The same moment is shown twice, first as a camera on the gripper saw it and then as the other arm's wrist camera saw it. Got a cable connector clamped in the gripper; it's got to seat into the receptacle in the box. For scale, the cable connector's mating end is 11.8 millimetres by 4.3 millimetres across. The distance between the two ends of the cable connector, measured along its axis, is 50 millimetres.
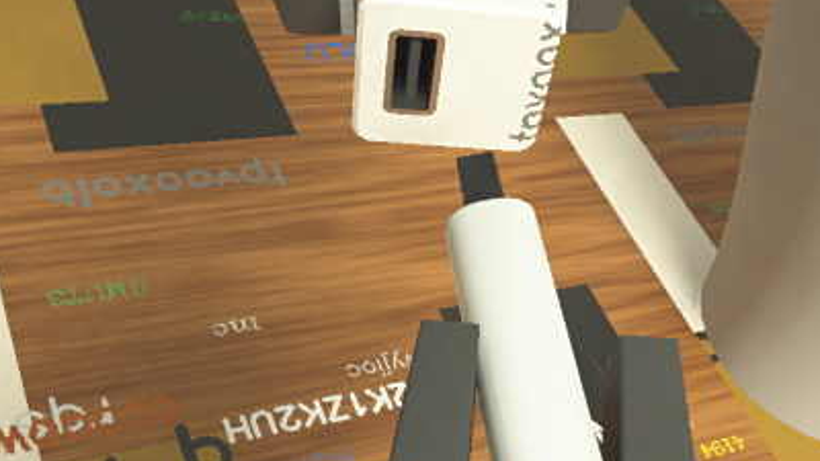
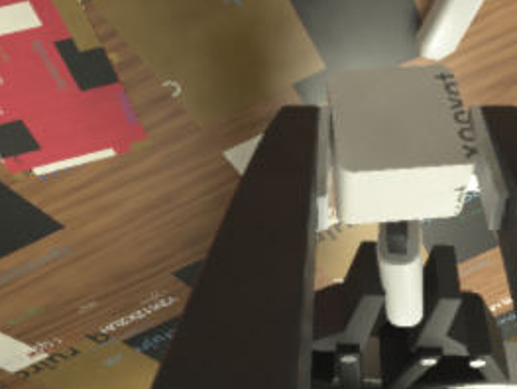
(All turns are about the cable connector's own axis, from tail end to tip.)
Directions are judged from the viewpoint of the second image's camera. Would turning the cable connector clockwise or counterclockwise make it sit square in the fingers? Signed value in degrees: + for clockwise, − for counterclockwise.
-7
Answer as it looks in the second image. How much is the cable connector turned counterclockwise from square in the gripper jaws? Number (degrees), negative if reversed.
-7
